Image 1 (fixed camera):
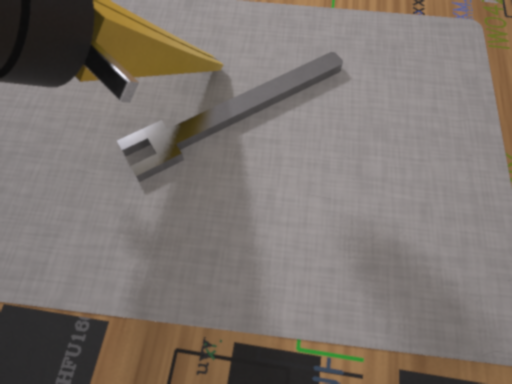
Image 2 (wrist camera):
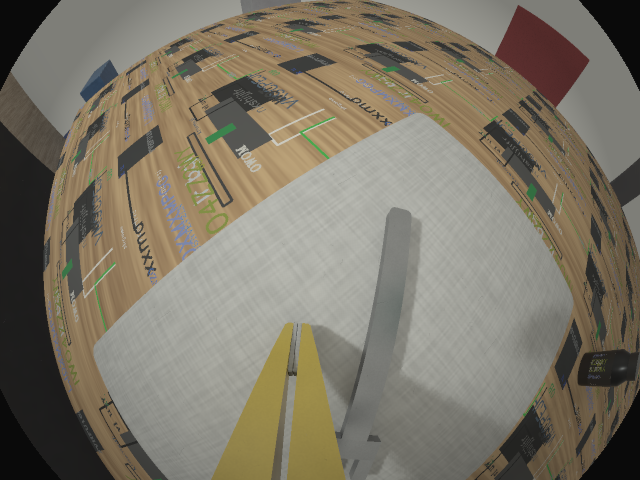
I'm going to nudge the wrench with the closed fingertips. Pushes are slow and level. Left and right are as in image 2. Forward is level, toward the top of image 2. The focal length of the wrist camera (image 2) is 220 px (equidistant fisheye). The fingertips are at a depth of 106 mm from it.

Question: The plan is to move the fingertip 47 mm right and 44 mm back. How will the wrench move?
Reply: It slides, and turns counterclockwise by about 15° (seen from above).
